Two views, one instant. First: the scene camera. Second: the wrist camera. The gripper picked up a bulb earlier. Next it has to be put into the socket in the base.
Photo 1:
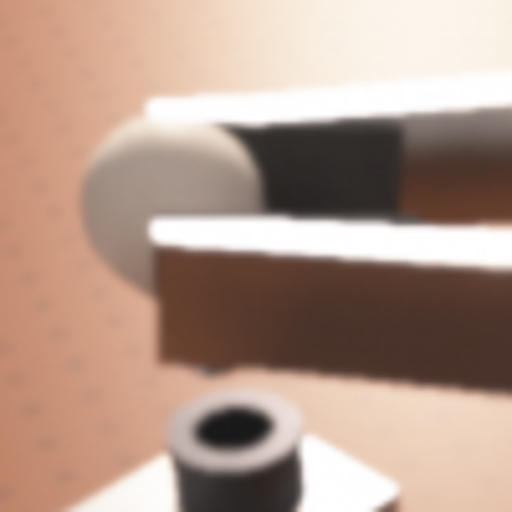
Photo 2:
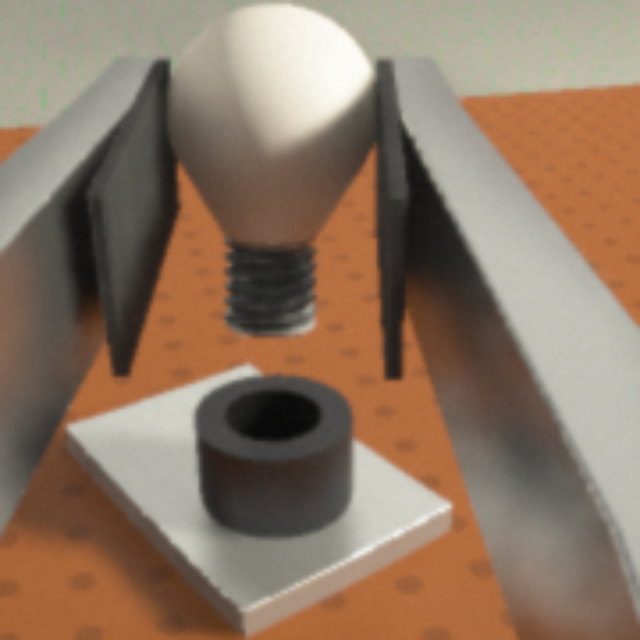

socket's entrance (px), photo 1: (234, 428)
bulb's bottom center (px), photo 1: (224, 356)
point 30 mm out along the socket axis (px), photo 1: (215, 264)
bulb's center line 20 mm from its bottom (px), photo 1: (186, 247)
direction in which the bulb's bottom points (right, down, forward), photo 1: [0.18, 0.78, 0.60]
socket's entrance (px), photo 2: (273, 414)
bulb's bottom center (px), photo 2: (270, 325)
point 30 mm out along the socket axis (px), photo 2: (267, 206)
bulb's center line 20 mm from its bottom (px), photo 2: (271, 170)
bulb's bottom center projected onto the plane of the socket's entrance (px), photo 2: (273, 413)
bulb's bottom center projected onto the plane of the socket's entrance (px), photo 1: (232, 428)
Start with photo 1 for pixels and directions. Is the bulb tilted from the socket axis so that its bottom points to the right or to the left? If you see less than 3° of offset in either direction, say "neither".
right
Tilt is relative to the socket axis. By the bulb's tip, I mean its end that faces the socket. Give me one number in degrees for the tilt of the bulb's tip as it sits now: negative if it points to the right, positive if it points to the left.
-11°
